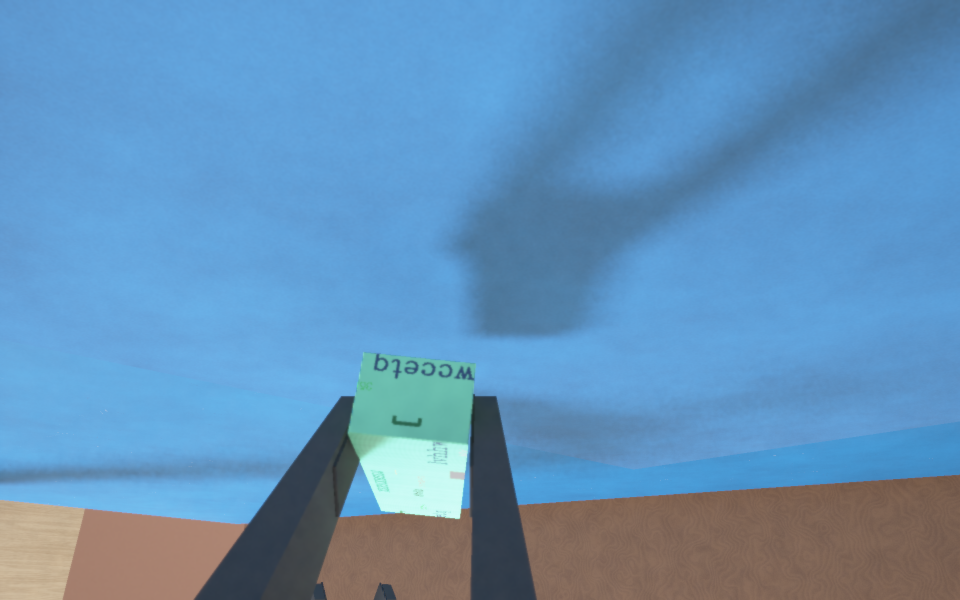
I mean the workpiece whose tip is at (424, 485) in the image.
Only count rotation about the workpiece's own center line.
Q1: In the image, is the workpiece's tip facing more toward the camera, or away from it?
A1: away

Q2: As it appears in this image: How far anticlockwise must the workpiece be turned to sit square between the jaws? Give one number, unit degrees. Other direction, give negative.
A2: 5

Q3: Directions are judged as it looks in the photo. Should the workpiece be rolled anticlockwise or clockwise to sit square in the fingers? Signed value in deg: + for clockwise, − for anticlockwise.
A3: -5
